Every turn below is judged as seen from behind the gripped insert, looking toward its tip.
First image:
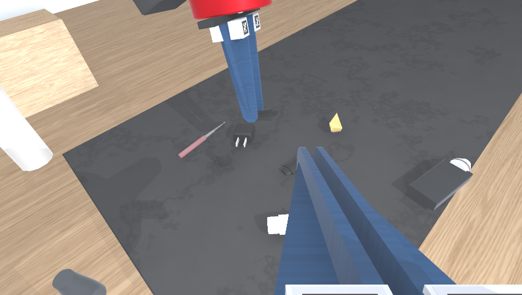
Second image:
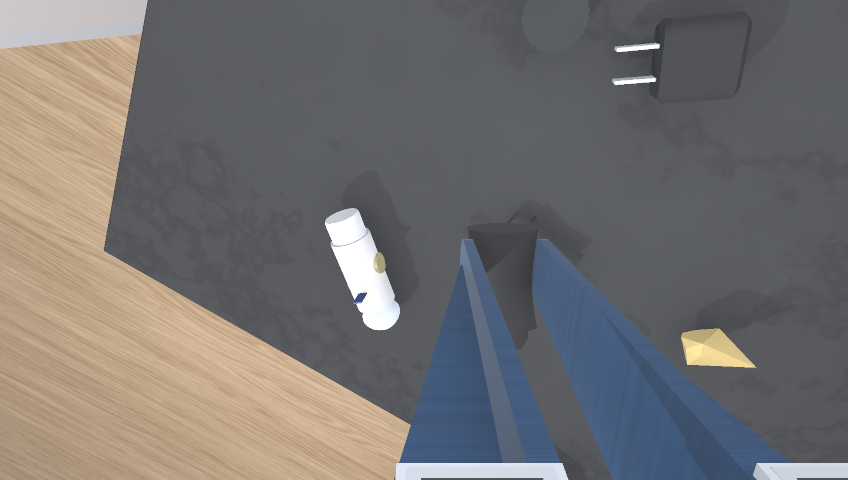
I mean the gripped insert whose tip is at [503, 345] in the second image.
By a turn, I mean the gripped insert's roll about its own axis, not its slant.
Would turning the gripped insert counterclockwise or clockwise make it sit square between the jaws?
counterclockwise

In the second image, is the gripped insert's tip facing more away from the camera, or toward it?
away
